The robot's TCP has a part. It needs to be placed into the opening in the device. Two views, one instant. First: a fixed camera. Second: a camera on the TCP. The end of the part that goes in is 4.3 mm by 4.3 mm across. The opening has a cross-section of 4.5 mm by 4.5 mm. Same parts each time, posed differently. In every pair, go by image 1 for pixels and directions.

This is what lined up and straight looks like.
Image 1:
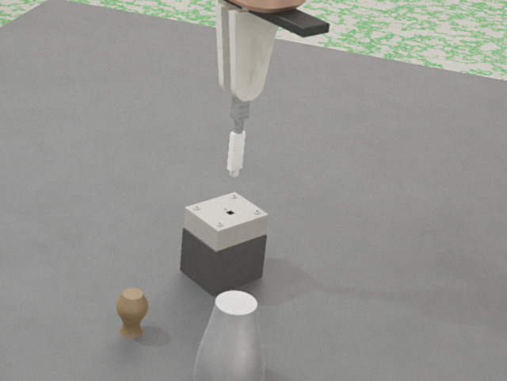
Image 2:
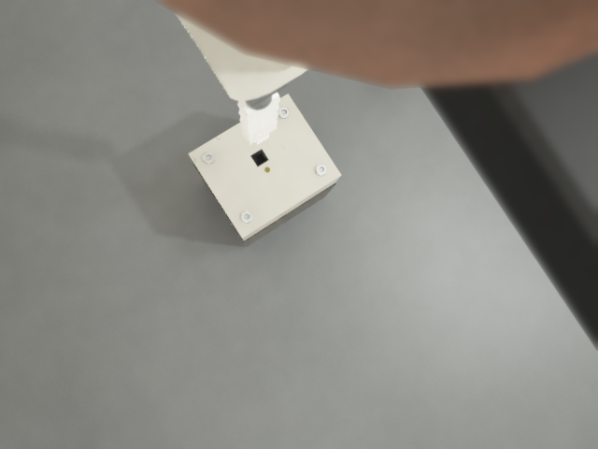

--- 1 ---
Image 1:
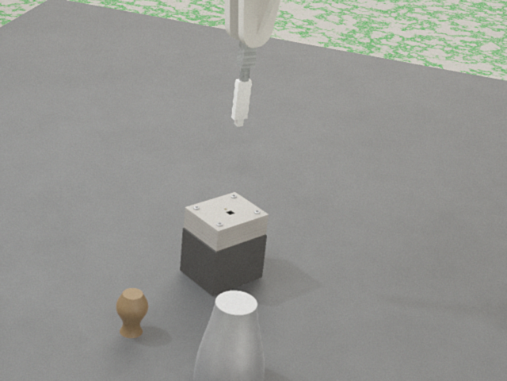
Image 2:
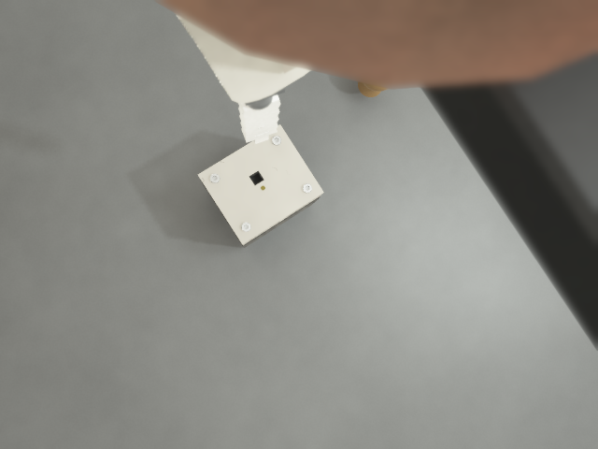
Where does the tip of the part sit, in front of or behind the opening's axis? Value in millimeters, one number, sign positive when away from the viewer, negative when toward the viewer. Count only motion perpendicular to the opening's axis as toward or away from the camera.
-2.1

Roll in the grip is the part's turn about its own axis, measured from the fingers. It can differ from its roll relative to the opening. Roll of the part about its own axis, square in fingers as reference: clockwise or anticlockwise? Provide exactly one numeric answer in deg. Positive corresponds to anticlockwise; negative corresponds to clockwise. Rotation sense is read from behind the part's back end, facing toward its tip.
-11.9

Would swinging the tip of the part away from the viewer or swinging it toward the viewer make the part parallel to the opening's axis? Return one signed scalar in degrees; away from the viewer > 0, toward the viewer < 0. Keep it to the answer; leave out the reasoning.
-1.7
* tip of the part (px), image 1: (238, 125)
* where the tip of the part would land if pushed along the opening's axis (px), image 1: (230, 214)

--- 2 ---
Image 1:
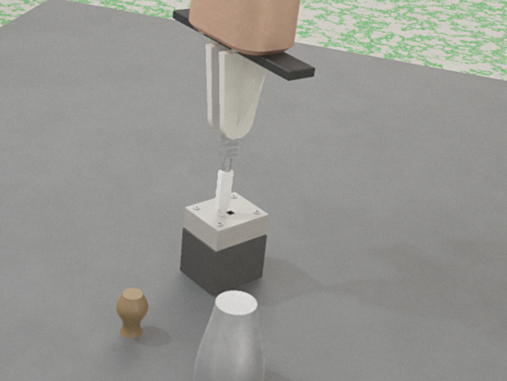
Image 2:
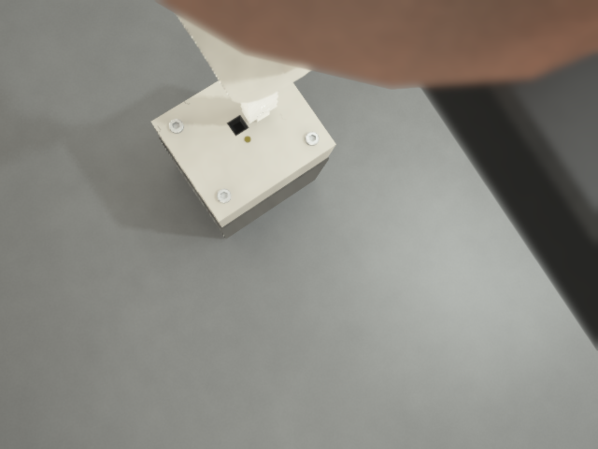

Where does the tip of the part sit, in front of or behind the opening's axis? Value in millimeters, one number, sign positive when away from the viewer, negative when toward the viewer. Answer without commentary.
-4.8

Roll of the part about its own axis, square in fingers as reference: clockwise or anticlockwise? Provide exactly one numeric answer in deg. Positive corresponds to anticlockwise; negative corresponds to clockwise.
-0.3

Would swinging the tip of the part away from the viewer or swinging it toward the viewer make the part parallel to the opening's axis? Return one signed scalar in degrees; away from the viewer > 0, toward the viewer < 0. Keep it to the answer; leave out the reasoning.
8.1
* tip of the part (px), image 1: (221, 214)
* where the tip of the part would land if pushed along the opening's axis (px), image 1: (221, 215)

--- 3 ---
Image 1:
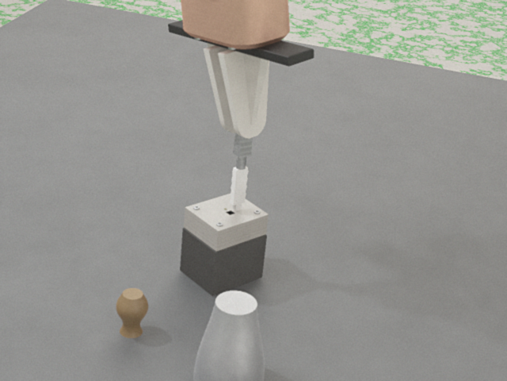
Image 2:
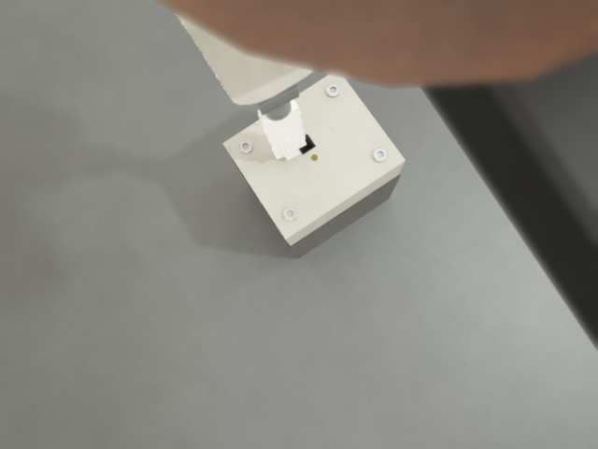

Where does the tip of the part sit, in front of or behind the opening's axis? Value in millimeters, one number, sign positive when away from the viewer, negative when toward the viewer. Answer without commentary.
3.3

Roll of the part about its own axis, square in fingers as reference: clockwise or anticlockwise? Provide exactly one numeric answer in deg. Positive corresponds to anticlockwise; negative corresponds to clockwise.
-5.9

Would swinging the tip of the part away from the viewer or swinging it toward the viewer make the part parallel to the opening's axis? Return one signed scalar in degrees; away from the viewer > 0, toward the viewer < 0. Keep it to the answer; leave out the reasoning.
0.1
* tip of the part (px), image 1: (236, 209)
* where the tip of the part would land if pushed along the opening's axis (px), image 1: (236, 210)

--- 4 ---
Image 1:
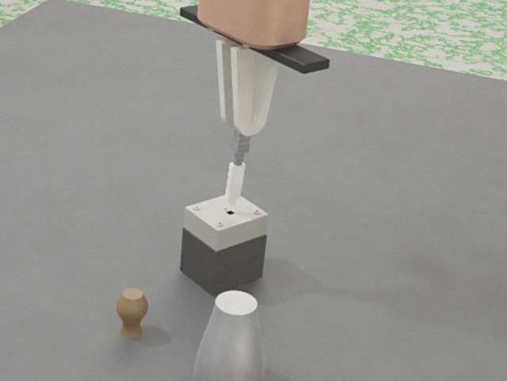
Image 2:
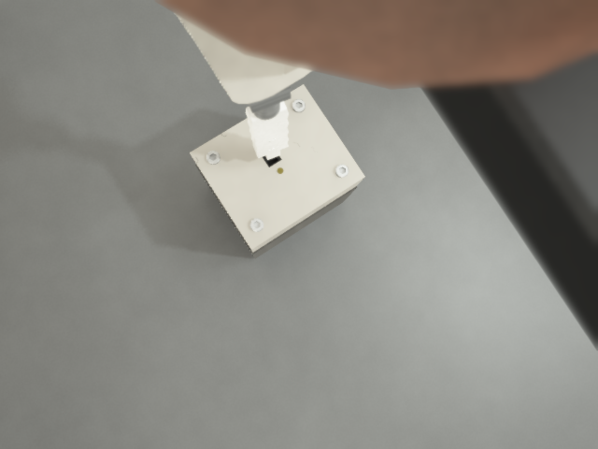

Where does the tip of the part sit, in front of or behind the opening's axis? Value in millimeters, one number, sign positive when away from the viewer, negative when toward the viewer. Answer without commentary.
0.1

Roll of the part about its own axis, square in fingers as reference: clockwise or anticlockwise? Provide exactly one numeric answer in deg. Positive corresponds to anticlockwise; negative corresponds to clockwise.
-10.6

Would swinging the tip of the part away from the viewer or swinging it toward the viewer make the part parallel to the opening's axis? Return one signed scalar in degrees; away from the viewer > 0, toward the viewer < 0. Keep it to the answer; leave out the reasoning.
-3.1
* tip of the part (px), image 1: (231, 203)
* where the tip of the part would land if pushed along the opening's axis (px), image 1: (230, 212)

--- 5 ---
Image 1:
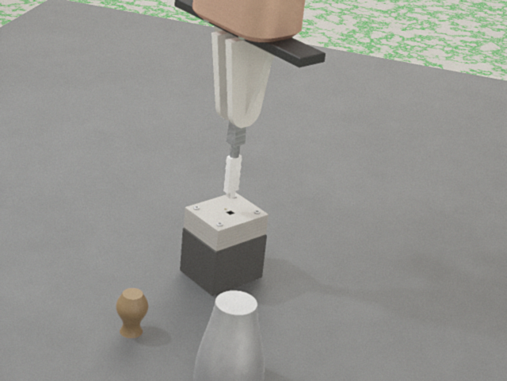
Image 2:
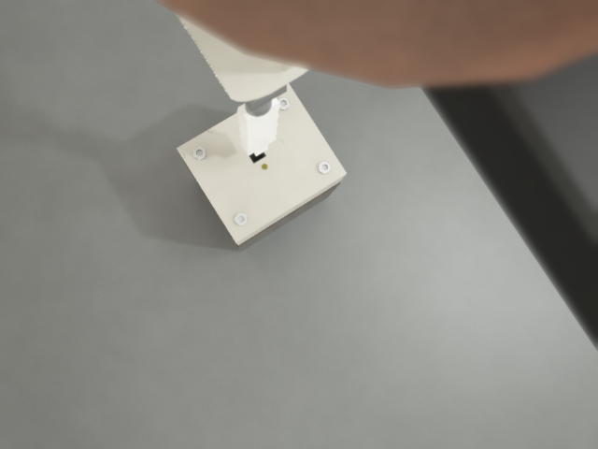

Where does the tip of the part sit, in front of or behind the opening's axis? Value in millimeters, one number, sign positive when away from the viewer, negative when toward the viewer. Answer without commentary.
0.8

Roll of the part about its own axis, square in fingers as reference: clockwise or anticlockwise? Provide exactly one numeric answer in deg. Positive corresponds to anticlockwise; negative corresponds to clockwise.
-0.1

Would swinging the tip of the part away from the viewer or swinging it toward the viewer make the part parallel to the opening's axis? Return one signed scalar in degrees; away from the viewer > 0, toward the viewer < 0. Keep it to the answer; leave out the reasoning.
-3.6
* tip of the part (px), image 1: (230, 196)
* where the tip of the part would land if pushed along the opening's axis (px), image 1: (229, 211)
